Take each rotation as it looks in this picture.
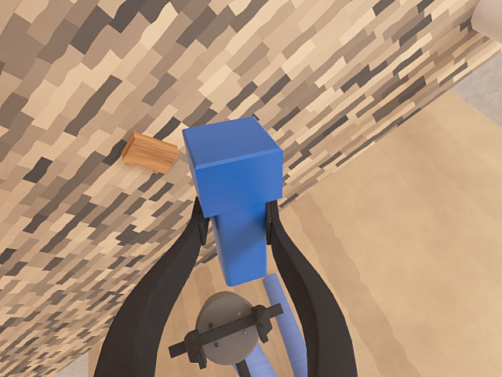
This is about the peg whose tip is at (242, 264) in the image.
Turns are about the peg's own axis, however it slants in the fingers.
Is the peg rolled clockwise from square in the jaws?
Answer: No

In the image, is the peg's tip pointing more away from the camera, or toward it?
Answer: Away
